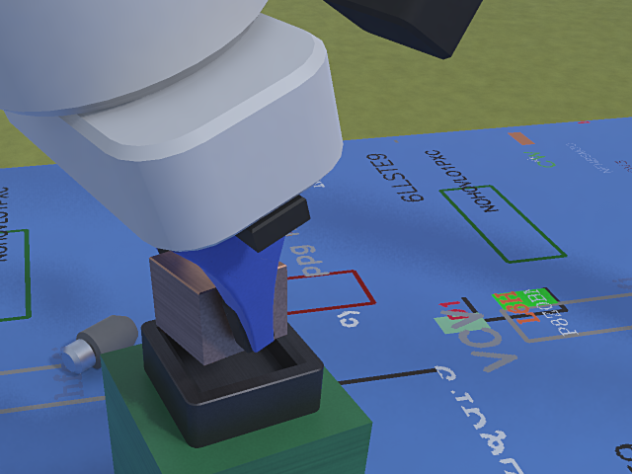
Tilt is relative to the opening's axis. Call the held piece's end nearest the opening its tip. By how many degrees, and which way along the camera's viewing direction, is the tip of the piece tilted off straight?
5° toward the camera

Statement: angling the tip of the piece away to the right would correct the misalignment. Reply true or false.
false

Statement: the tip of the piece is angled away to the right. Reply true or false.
true

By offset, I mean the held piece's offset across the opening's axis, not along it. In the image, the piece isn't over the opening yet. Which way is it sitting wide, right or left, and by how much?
Left, 2.7 mm

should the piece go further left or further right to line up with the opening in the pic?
further right

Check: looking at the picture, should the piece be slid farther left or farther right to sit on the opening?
Farther right

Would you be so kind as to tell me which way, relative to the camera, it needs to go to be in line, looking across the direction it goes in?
Away from the camera

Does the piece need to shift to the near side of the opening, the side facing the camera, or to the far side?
far

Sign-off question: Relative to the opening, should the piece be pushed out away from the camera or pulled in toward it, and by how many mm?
Out away from the camera, 10.8 mm

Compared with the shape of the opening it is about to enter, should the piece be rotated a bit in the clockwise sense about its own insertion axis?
Yes

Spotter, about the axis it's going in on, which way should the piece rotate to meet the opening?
Clockwise
